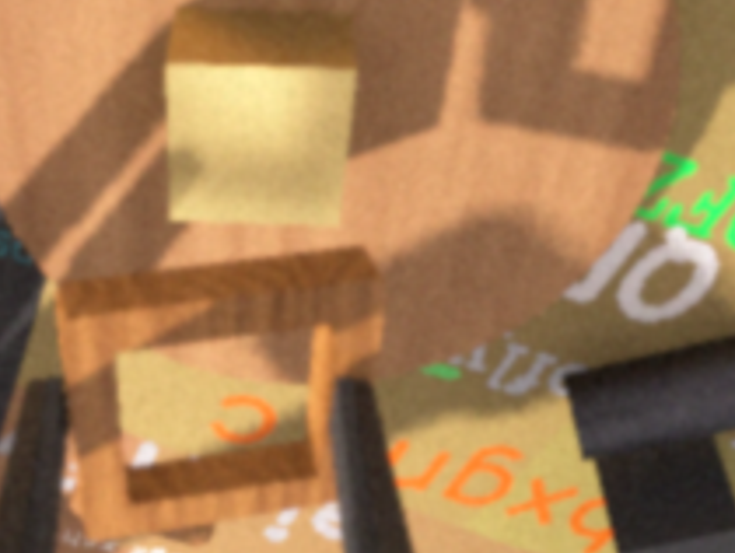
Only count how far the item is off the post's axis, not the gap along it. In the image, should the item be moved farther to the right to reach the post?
Yes
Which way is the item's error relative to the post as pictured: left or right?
Left
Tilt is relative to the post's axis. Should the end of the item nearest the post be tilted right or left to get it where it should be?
right
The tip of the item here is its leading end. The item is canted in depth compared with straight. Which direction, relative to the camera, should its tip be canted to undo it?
Toward the camera
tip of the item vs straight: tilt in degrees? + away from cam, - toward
+4°
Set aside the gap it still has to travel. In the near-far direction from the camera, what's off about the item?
It's too far from the camera.
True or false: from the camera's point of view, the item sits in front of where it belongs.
False
